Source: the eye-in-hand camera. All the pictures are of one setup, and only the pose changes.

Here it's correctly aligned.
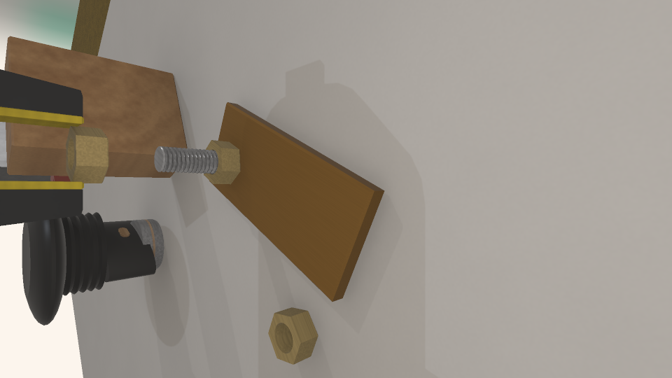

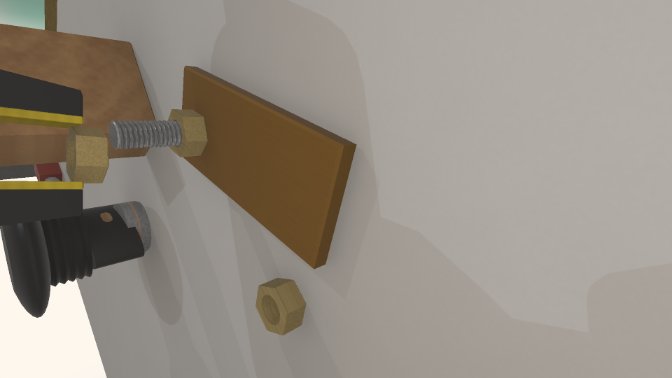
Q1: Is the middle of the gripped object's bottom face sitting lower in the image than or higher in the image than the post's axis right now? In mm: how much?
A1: Lower, 5.4 mm
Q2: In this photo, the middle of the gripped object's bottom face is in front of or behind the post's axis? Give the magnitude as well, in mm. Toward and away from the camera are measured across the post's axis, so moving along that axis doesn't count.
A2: Behind, 0.3 mm
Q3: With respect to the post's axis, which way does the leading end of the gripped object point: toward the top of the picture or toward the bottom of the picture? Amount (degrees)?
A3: Down, 8°
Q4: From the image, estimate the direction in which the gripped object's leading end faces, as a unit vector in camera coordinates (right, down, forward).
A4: [0.69, 0.00, 0.73]

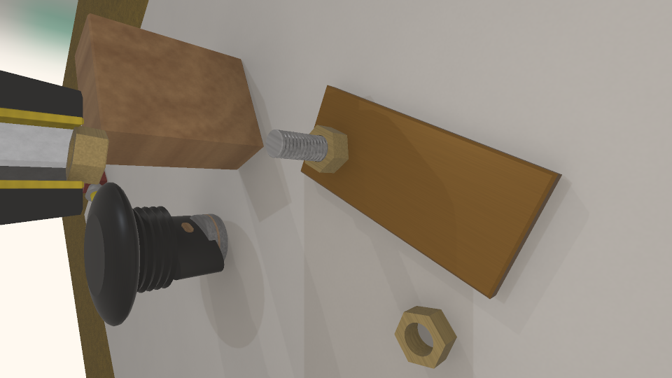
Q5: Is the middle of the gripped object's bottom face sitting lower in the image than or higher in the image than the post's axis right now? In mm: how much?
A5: Lower, 7.3 mm
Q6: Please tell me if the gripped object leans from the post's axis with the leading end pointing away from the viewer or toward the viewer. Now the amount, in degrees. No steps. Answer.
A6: Toward, 5°
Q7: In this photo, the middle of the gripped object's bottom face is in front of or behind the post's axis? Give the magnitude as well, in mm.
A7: Behind, 31.7 mm
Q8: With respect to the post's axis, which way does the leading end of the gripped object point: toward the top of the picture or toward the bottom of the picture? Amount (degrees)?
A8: Down, 6°
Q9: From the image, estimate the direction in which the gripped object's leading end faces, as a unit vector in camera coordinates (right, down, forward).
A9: [0.73, 0.12, 0.68]

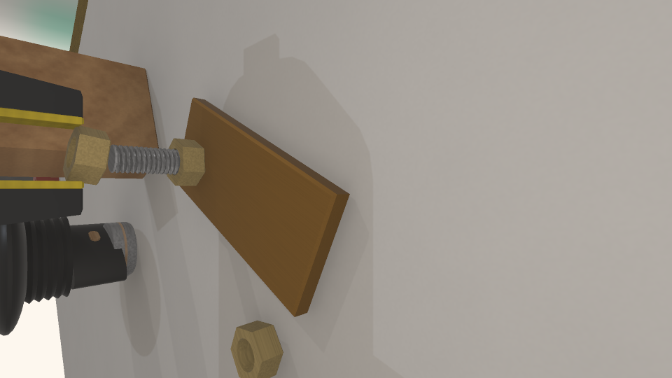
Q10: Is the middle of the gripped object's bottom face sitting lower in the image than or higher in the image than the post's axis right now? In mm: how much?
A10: 0.0 mm
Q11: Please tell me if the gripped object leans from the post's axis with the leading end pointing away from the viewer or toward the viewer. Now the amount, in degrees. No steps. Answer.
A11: 0°
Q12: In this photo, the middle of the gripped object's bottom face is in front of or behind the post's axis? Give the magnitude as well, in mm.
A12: 0.0 mm
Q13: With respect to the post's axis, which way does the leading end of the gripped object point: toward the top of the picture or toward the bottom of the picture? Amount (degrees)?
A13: Down, 9°
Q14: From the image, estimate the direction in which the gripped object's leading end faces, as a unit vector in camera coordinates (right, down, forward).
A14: [0.67, 0.16, 0.73]
